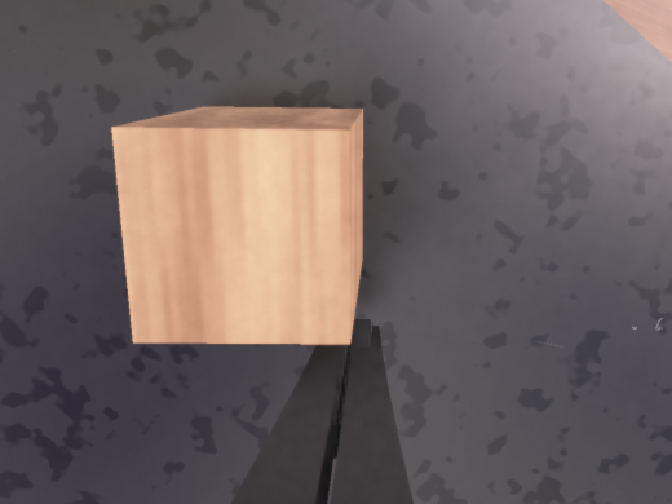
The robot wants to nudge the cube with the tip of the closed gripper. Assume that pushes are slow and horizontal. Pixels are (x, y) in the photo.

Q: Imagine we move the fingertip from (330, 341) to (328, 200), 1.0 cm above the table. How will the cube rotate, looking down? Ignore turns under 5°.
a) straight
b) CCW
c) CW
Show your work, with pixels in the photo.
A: In the photo, it goes mostly up.
The center of mass is at (265, 207). Projected to the push's height, it's at (277, 194).
The push's line passes right of the center of mass.
Pushing up, right of the center of mass, turns it counterclockwise.
Answer: b
